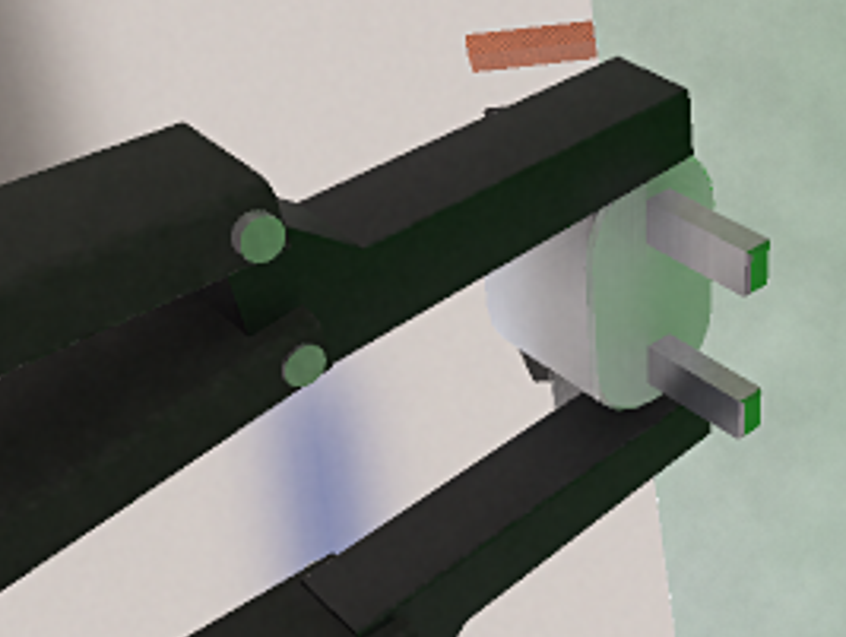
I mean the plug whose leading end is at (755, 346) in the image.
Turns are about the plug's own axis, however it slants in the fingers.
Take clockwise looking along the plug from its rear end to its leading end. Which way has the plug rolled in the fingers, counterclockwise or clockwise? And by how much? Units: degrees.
Counterclockwise, 6 degrees
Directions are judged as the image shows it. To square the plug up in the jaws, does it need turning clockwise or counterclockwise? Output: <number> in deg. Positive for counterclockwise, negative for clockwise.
6
